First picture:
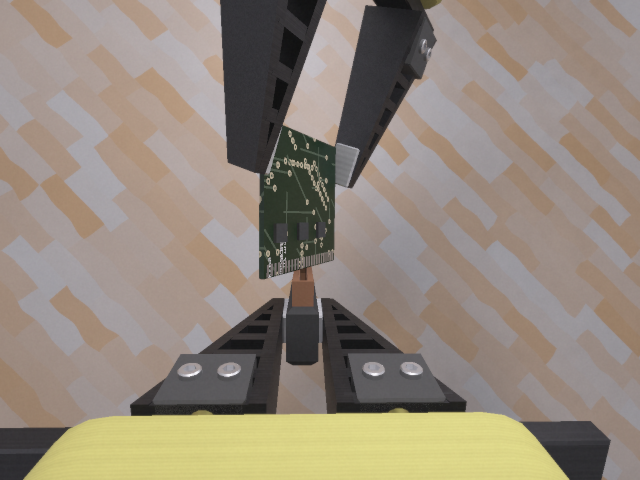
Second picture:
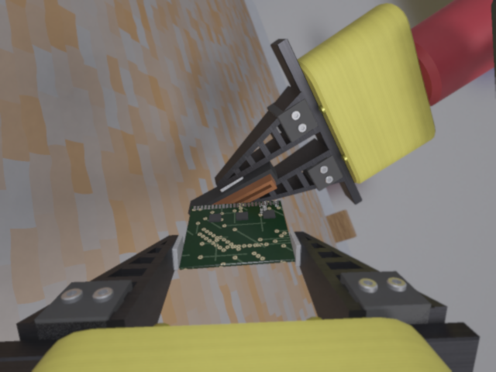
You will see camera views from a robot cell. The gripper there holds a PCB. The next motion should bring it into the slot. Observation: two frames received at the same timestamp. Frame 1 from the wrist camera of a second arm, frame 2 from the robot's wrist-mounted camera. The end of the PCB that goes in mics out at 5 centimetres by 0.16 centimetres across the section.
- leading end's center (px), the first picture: (303, 268)
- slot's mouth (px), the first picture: (303, 267)
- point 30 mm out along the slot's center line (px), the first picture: (303, 180)
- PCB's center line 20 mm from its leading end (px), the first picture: (303, 209)
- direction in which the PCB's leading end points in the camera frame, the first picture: [-0.01, 1.00, 0.07]
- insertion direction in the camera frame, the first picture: [-0.01, 1.00, 0.07]
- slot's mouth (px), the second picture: (231, 206)
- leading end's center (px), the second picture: (236, 204)
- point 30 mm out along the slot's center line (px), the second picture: (231, 243)
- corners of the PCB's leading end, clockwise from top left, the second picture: (192, 206), (279, 200), (279, 202), (192, 208)
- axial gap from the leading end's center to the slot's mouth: 0.1 mm
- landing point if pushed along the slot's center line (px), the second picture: (236, 204)
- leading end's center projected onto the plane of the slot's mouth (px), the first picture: (303, 268)
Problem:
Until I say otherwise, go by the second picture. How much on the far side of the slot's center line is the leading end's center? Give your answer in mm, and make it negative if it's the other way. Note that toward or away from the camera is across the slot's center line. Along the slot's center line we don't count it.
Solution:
-1.5
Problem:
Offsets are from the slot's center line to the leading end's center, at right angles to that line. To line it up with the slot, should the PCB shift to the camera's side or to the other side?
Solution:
the other side
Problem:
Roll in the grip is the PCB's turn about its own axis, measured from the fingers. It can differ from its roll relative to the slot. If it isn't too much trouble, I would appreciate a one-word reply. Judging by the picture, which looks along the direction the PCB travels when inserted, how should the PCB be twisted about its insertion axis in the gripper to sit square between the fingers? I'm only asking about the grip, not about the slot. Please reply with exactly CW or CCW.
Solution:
CW
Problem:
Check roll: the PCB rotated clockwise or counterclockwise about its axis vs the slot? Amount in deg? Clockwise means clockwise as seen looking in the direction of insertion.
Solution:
27.9 degrees clockwise
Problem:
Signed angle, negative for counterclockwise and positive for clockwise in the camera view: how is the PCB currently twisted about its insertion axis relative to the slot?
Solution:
27.9°
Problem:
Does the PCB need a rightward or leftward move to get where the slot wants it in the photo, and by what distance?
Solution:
Leftward, 2.5 mm
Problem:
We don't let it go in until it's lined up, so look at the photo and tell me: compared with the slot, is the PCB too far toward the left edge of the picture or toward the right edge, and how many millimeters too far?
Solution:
Toward the right edge, 2.5 mm
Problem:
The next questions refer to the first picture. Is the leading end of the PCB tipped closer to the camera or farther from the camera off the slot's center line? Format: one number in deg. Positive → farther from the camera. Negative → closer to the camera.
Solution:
0.0
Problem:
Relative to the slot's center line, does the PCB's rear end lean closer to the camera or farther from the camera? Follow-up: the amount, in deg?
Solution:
0.0 degrees
